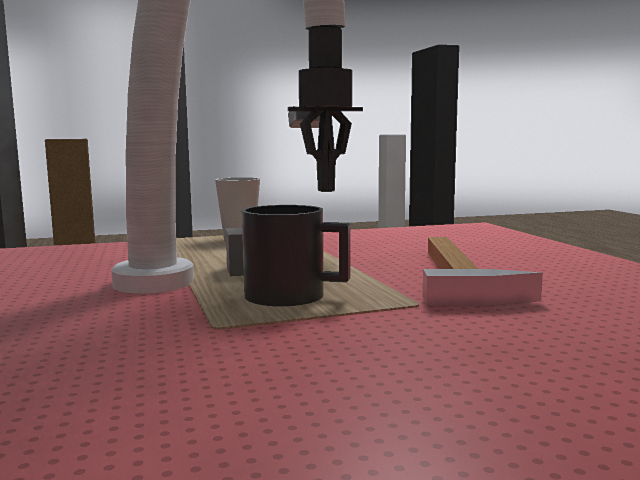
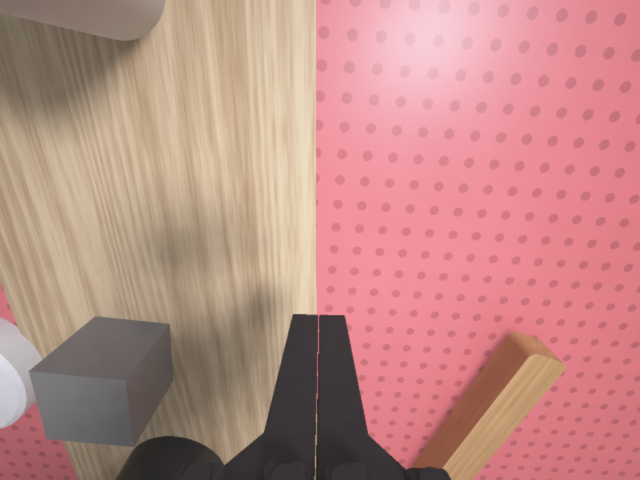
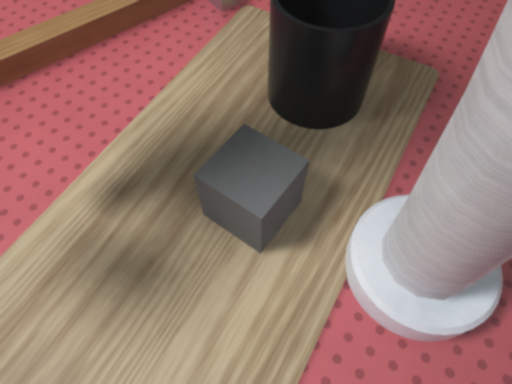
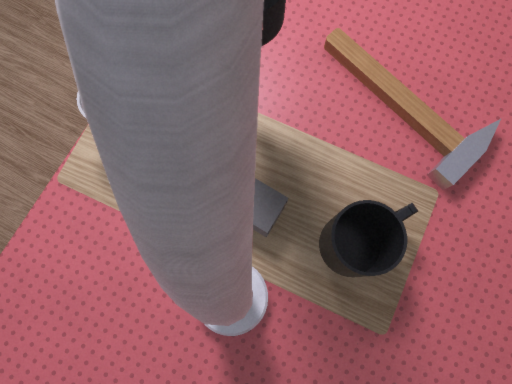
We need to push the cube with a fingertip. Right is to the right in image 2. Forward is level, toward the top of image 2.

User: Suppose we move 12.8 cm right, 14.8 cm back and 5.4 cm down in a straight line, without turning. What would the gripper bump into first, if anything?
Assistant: Nothing
